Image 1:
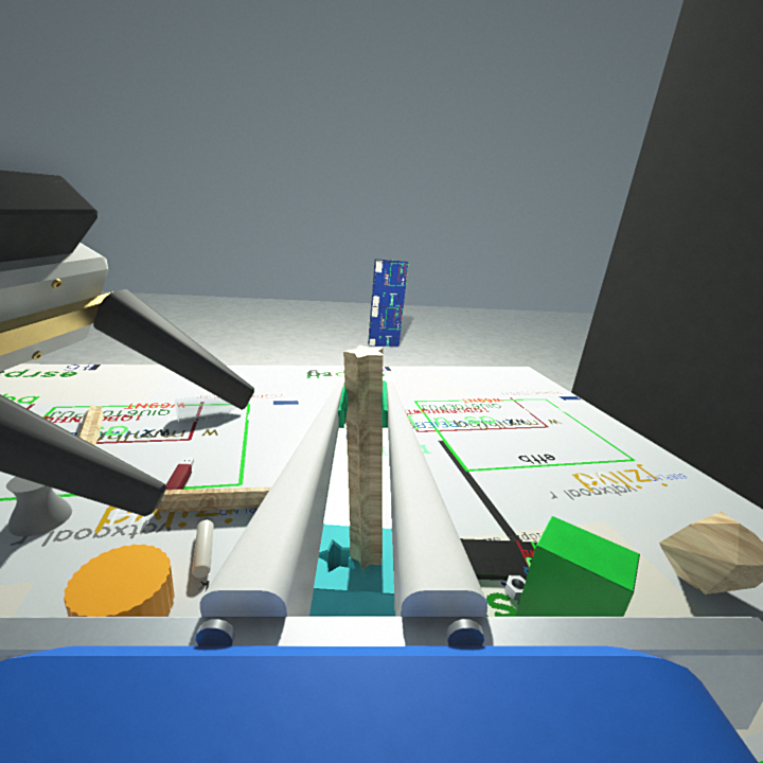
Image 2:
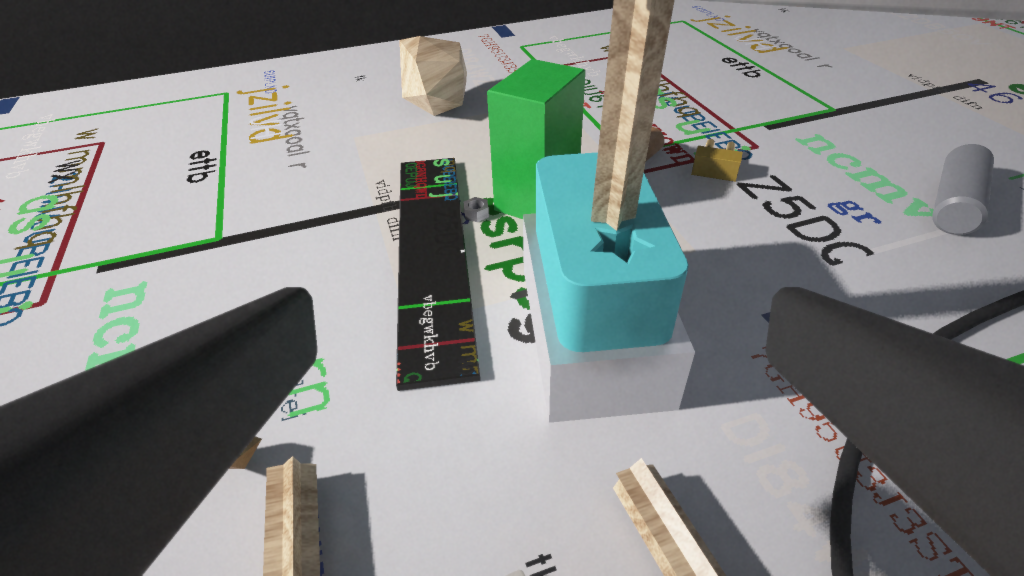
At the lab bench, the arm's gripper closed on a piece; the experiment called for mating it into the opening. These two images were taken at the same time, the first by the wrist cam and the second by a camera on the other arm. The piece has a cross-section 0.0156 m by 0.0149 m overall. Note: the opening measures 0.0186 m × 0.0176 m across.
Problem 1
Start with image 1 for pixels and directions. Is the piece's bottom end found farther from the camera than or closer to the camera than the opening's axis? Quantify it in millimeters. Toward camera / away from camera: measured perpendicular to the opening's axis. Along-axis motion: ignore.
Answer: 0.0 mm

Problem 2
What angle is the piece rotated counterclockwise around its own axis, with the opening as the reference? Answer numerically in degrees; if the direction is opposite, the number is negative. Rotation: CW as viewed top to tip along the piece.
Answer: 0

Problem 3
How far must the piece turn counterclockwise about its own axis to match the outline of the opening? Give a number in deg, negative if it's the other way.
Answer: 0

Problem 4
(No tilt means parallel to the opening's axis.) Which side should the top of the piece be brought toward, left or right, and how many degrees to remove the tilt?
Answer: Right, 5°

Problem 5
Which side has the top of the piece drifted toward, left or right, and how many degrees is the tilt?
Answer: Left, 5°

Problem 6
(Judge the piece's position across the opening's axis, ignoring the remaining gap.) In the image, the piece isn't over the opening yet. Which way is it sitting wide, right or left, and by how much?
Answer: Right, 14.1 mm

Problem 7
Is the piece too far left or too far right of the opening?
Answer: right
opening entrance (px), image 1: [337, 556]
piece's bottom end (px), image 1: [367, 557]
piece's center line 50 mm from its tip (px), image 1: [366, 464]
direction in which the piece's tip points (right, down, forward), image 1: [0.00, 0.93, 0.37]
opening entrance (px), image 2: [620, 242]
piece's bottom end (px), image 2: [611, 214]
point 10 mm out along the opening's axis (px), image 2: [623, 217]
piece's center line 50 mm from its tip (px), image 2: [630, 80]
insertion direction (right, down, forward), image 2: [0.03, 0.73, 0.68]
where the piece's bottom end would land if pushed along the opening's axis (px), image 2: [611, 217]
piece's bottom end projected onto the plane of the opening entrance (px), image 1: [367, 558]

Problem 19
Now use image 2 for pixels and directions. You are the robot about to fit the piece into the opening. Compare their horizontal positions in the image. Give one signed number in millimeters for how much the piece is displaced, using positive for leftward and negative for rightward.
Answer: +4.0 mm

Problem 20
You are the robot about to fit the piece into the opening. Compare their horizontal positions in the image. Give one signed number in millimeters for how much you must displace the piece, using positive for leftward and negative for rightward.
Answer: -4.0 mm
